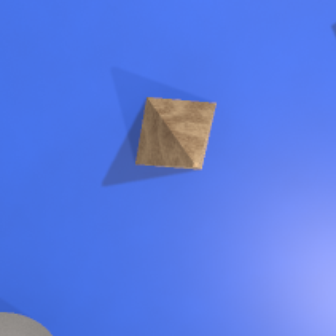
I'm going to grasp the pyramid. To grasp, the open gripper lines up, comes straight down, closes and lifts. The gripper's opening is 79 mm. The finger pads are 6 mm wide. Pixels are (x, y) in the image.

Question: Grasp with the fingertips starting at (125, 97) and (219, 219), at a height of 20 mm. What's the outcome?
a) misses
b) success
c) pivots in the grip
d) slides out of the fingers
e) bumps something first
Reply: d
